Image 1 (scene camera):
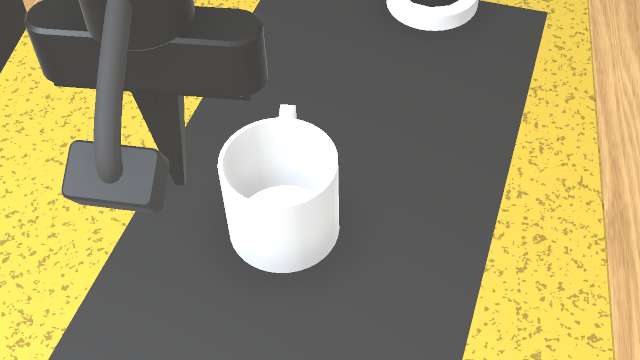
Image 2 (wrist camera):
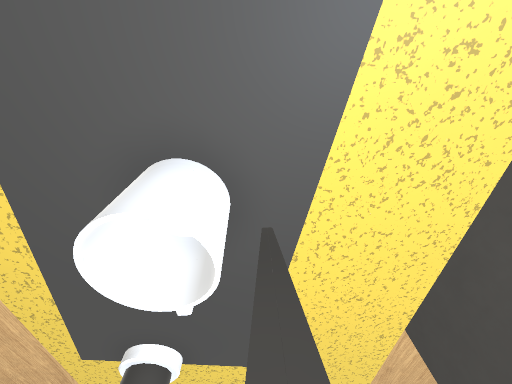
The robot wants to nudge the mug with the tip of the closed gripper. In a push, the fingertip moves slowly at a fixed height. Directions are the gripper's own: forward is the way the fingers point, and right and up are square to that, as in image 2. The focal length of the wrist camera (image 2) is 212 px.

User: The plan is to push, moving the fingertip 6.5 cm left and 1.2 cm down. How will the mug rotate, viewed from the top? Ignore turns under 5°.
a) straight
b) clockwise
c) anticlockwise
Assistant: a
